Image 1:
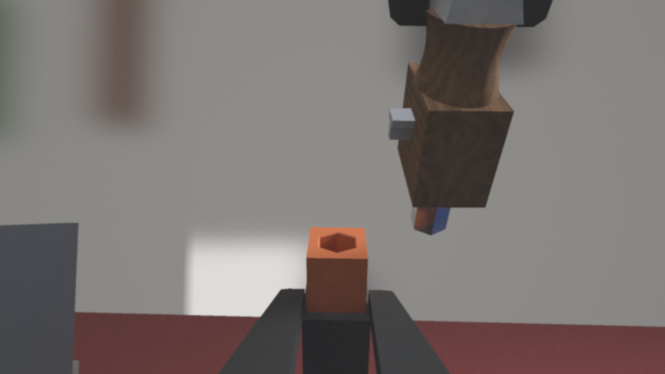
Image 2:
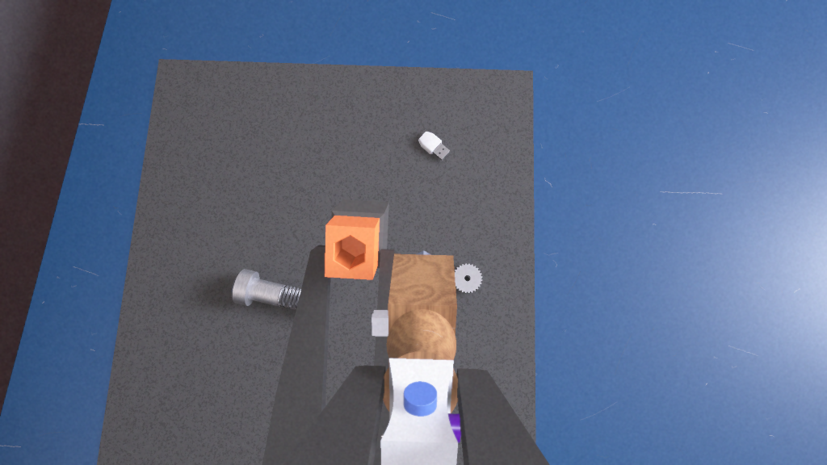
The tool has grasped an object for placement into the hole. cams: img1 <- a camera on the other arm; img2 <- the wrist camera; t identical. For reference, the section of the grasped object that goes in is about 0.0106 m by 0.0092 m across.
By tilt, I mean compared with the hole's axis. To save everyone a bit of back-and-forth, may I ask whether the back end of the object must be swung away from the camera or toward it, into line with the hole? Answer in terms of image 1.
Away
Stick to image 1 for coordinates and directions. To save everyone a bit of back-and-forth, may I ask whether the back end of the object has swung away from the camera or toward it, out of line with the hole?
Toward
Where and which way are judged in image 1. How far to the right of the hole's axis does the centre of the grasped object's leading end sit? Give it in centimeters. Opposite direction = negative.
2.60
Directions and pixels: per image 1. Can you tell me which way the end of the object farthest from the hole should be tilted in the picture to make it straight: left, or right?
Left
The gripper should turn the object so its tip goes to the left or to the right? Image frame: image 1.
So the tip goes to the right.
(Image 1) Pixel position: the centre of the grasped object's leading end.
(427, 223)
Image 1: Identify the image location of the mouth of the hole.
(337, 241)
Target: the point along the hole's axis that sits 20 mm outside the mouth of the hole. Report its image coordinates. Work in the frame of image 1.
(338, 178)
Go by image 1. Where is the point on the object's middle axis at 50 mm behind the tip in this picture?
(461, 53)
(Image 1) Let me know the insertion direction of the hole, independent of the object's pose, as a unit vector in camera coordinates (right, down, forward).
[-0.01, 0.93, 0.36]
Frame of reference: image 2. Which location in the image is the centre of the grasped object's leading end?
(423, 263)
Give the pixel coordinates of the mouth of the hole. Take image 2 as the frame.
(349, 252)
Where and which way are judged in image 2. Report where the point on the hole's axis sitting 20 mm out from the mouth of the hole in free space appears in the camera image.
(340, 268)
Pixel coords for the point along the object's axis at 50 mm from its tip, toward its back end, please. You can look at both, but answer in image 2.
(421, 365)
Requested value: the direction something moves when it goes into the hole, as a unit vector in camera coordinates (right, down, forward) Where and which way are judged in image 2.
[0.03, -0.22, 0.98]
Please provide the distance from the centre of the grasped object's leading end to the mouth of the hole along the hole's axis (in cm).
0.66 cm
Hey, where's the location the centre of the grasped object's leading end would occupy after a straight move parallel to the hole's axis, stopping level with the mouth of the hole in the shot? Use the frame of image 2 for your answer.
(423, 258)
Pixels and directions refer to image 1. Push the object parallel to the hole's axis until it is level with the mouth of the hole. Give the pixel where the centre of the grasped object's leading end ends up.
(425, 243)
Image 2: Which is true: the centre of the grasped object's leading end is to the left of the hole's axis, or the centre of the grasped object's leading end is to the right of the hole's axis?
right
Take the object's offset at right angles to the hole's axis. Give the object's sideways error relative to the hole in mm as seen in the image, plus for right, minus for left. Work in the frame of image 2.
+25.5 mm
